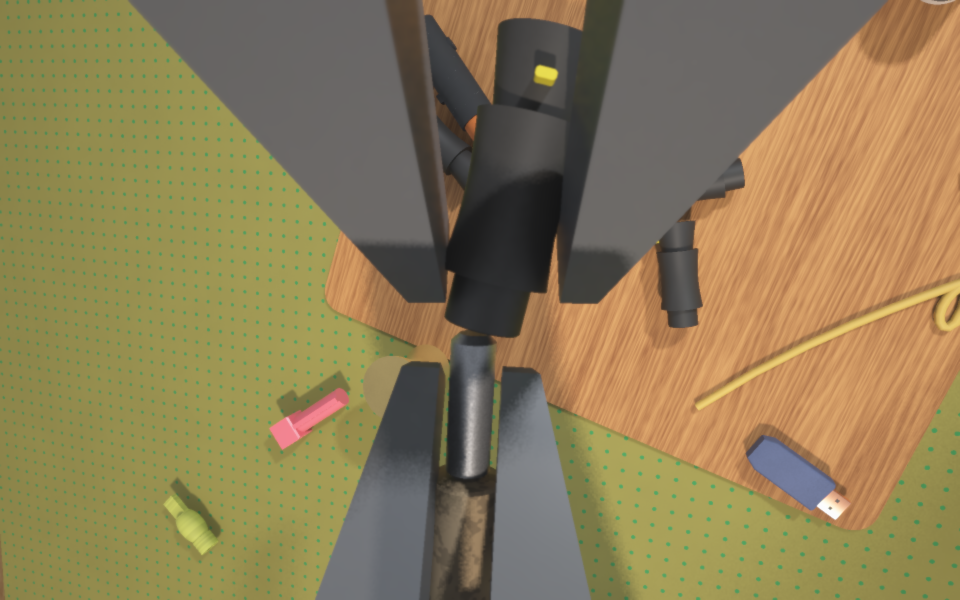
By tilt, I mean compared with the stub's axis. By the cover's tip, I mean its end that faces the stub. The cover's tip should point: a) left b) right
b
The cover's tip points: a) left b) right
a
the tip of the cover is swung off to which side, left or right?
left
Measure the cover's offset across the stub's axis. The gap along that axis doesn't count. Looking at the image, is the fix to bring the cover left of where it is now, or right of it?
The fix is to bring it left.
